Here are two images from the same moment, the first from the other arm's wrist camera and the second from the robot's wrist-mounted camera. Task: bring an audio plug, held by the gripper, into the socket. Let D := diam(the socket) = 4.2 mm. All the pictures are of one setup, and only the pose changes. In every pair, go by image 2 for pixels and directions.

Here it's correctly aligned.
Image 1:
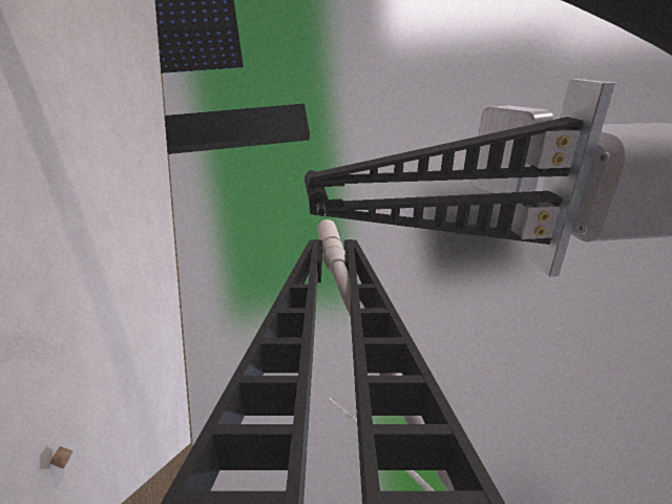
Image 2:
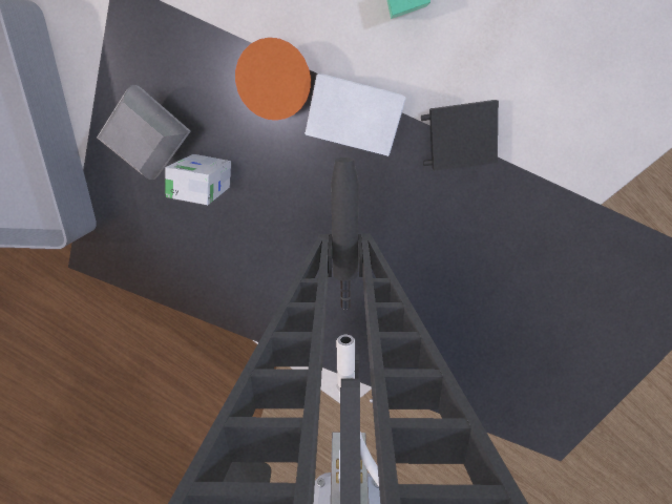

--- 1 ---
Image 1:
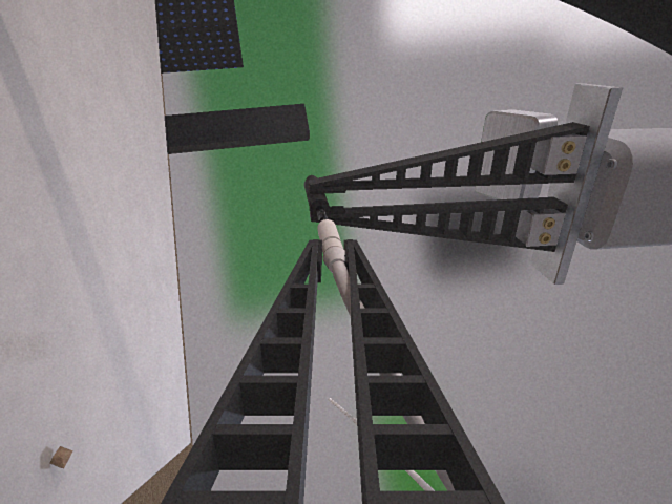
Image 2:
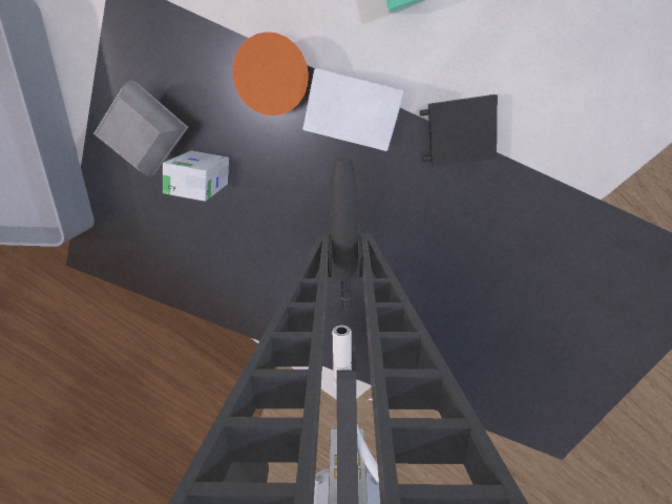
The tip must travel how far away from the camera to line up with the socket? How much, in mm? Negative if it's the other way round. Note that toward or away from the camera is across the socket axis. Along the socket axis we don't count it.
0.1

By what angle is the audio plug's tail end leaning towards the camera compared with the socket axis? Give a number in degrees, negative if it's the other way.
-1

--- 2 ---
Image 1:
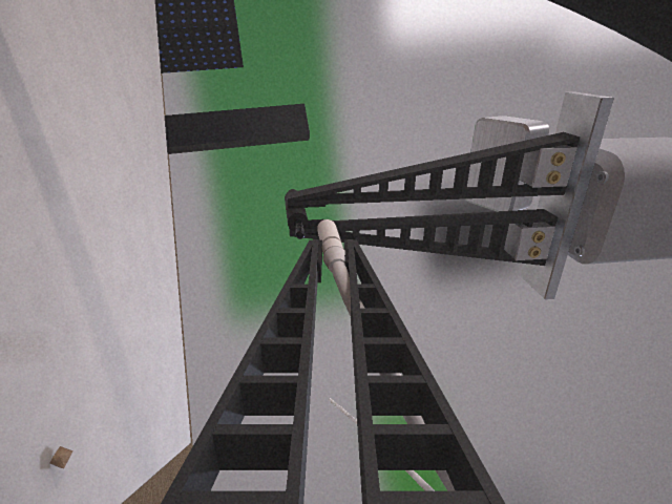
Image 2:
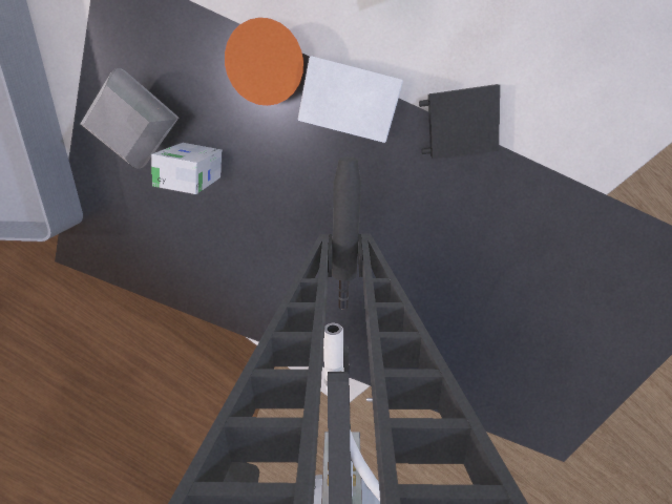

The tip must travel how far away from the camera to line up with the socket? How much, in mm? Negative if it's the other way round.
-9.7

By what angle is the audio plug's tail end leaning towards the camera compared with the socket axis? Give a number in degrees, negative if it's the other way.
-1

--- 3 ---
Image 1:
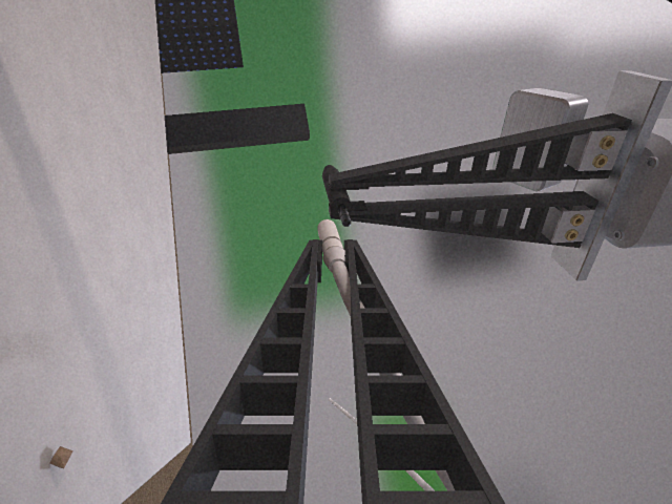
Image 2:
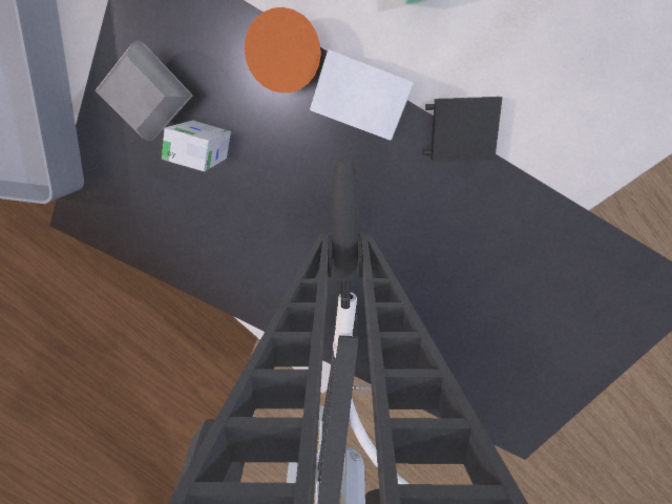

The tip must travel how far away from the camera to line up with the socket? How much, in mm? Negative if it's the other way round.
7.9

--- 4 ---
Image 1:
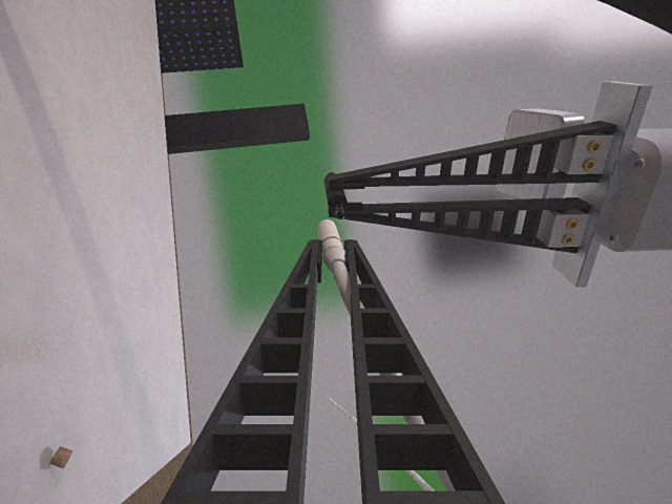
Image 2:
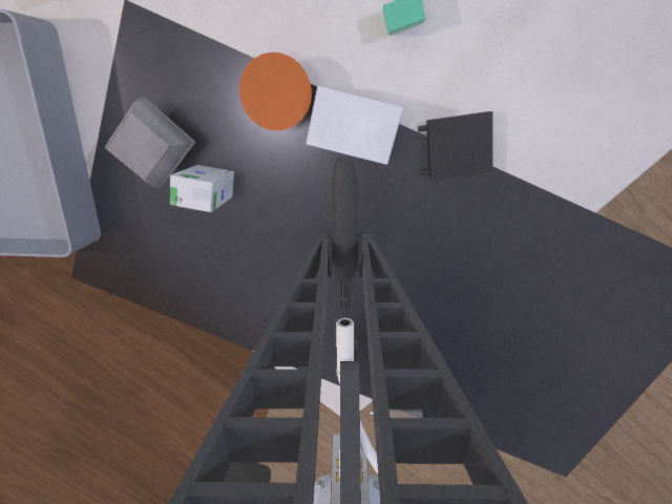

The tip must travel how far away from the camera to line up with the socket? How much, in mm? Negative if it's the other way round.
7.1

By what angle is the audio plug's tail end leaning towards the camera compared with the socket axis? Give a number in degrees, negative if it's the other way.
3
